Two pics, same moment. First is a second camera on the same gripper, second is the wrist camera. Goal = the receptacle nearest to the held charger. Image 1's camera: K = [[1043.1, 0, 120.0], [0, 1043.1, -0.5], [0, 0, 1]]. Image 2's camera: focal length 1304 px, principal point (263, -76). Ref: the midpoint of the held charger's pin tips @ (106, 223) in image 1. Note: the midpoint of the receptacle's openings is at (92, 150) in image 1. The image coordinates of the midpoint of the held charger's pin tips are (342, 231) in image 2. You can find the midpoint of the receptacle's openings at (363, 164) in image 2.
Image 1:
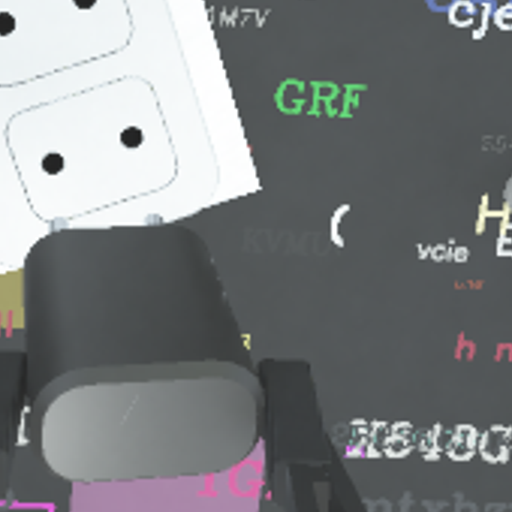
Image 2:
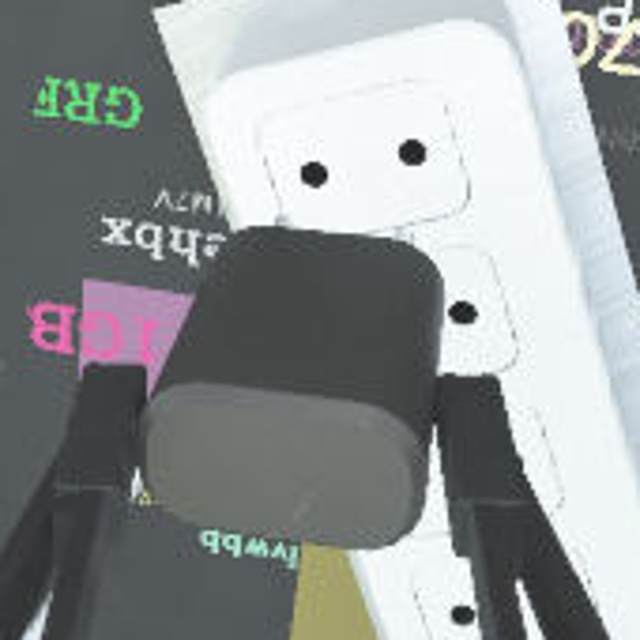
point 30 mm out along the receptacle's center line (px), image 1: (99, 203)
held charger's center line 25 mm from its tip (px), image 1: (120, 291)
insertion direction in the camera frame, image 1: [-0.07, -0.21, 0.97]
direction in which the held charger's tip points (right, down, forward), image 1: [-0.12, -0.28, 0.95]
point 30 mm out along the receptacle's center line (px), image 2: (351, 251)
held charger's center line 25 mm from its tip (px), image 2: (321, 311)
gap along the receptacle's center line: 30.8 mm
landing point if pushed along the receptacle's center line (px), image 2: (356, 144)
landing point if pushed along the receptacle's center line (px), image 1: (98, 166)

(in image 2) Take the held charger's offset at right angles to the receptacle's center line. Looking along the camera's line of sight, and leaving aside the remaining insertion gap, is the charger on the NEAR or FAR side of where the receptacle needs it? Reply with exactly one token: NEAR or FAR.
NEAR

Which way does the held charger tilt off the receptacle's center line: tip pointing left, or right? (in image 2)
right

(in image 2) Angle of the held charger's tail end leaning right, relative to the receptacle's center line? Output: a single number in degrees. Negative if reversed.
-3

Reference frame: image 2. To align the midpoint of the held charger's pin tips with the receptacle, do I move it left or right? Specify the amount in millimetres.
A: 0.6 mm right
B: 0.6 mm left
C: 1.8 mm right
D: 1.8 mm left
C

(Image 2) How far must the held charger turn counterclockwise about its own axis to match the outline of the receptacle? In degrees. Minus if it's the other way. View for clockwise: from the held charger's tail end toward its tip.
18

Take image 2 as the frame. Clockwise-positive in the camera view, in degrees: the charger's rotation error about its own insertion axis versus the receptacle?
18°

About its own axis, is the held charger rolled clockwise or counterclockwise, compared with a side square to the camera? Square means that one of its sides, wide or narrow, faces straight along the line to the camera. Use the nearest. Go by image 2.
counterclockwise

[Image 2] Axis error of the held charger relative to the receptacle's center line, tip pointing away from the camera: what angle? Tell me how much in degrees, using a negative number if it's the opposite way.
4

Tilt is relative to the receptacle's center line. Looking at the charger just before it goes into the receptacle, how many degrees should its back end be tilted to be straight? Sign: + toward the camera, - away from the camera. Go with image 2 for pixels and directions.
-4°

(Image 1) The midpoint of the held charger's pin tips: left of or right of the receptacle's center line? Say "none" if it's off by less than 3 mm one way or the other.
none
